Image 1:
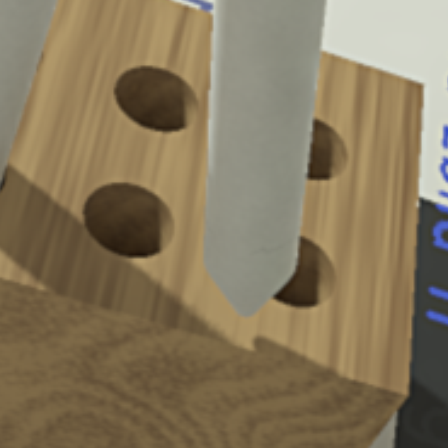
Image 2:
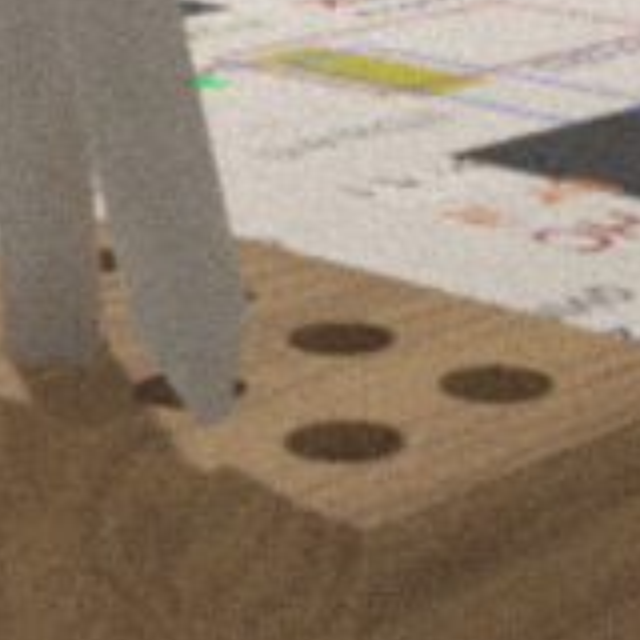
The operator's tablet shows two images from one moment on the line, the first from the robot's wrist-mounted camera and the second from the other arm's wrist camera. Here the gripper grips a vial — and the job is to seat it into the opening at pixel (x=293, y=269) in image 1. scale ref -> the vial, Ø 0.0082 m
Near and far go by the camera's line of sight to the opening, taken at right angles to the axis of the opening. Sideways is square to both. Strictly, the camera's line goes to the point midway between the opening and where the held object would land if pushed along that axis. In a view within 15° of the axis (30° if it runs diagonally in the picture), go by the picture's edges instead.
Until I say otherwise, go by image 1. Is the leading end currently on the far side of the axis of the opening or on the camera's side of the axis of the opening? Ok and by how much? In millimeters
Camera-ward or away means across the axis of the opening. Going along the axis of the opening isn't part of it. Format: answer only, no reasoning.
9.2 mm to the camera's side

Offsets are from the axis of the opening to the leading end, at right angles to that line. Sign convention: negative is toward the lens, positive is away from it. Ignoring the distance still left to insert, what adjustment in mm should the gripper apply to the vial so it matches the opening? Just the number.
9.2

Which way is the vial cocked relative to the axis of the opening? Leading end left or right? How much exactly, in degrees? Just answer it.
14.4 degrees right

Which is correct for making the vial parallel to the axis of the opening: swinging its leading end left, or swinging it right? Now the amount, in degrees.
14.4 degrees left
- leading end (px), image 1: [246, 308]
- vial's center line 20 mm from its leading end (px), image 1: [257, 159]
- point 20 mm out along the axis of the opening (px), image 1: [368, 136]
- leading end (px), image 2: [214, 421]
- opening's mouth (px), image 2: [344, 441]
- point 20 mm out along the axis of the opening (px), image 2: [341, 164]
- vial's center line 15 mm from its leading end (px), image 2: [165, 210]
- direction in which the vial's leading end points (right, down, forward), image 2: [0.22, 0.94, 0.26]
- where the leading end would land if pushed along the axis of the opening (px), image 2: [215, 456]
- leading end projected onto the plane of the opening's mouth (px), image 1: [237, 323]

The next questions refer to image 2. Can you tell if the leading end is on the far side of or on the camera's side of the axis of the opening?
camera's side

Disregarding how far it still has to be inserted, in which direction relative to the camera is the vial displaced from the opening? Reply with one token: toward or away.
toward
